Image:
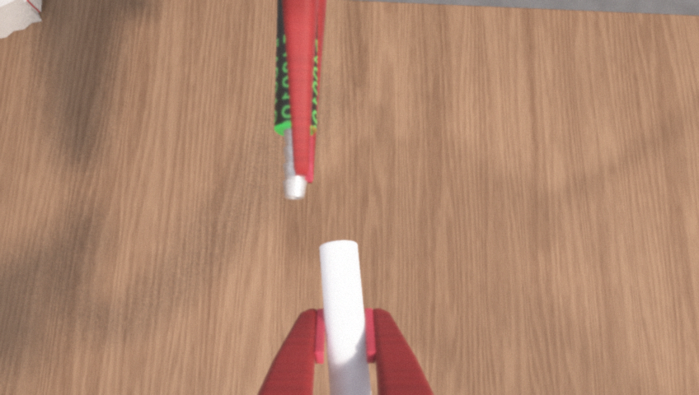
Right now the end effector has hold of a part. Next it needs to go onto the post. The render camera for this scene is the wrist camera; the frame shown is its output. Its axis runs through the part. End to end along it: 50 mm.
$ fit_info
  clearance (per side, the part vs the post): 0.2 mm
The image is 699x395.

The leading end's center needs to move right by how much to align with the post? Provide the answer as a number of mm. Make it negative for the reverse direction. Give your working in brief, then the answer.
Leading end at (338, 245), post at (294, 197)
Gap along the axis ≈ 13.8 mm
Pushed straight on, it lands at (338, 196)
Its miss has a component of 43.6 px right
Scale that way ≈ 3.52 px/mm
Offset = 43.6 / 3.52 = 12.4 mm
=> -12.4
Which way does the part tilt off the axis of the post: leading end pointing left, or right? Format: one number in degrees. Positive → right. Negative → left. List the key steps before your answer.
Leading end at (338, 245)
30 mm back along its center line: (347, 357)
If it were straight, that would be at (338, 357)
The difference has a component of 8.4 px right
At about 3.8 px/mm, that's 8.4 / 3.8 = 2.2 mm
Its rear end leans asin(2.2 / 30) = 4° that way, so its leading end points left
=> -4
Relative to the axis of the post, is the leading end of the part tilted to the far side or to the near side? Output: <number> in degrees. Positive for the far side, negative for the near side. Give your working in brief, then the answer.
If it were straight, the part would be seen about 83° from end-on
It's seen about 76° from end-on
Its rear end leans 83 - 76 = 7° to the near side, so its leading end points to the far side
=> 7
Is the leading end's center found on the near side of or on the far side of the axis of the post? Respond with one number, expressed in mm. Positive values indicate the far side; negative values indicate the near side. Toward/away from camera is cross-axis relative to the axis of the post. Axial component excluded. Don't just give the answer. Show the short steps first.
Leading end at (338, 245), post at (294, 197)
Gap along the axis ≈ 13.8 mm
Pushed straight on, it lands at (338, 196)
Its miss has a component of 1.6 px to the near side
Scale that way ≈ 0.72 px/mm
Offset = 1.6 / 0.72 = 2.2 mm
=> -2.2
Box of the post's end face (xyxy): [284, 195, 304, 199]
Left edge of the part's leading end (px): (319, 246)
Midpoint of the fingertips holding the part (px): (344, 313)
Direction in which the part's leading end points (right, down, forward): [-0.09, -0.94, 0.32]
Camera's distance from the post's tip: 15.2 cm
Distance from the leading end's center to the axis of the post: 12.6 mm
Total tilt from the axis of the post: 8 degrees
